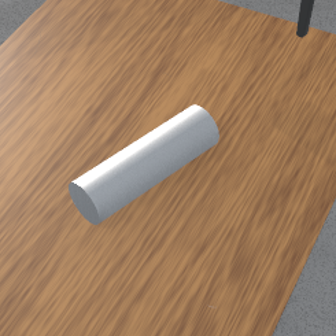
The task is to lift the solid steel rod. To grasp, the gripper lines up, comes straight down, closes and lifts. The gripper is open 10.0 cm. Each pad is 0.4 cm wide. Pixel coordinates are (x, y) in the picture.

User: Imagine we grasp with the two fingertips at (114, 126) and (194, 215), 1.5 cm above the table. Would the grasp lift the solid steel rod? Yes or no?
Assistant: Yes
